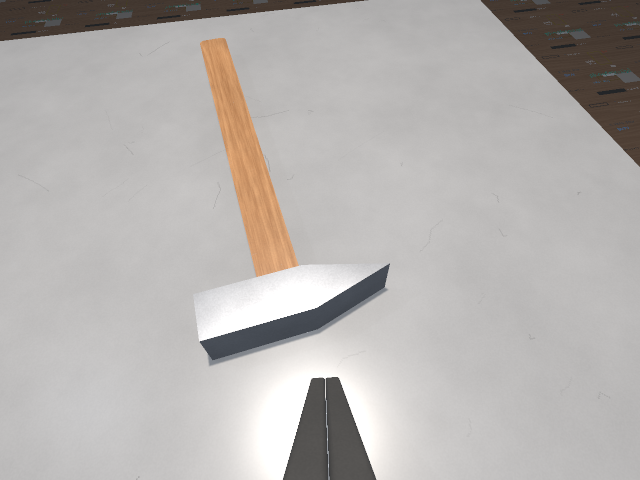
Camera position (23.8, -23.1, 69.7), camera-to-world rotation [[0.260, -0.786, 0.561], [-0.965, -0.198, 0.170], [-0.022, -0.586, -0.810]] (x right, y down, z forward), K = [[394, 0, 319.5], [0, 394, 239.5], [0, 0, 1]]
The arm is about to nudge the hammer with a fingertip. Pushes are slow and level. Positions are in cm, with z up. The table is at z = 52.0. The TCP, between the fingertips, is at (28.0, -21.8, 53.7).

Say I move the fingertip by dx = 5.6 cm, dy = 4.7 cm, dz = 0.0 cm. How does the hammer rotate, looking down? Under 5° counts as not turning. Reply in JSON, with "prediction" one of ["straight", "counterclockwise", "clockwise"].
{"prediction": "straight"}

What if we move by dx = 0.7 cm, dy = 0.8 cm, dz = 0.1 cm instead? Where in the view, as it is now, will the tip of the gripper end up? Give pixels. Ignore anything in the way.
(310, 363)

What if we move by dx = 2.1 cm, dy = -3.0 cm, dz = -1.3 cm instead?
(403, 364)
